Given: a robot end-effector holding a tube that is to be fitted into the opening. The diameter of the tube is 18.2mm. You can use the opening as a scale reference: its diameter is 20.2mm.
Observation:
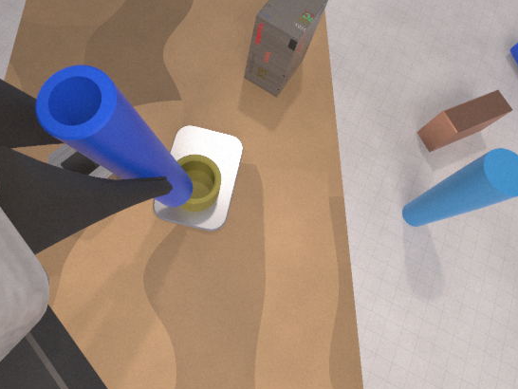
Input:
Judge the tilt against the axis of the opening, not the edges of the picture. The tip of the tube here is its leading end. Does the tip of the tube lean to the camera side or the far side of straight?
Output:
It leans to the far side, by 6°.

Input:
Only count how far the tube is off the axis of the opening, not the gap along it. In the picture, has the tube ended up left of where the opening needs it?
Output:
Yes

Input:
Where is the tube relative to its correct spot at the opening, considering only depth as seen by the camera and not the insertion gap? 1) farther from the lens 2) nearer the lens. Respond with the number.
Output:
2

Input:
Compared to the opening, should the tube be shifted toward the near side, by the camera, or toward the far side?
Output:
Toward the far side, 7.2 mm.

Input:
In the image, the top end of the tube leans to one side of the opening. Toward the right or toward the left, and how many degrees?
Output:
Toward the left, 10°

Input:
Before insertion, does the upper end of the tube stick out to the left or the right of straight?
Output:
left

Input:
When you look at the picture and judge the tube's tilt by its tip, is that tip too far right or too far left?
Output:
The tip is too far right.
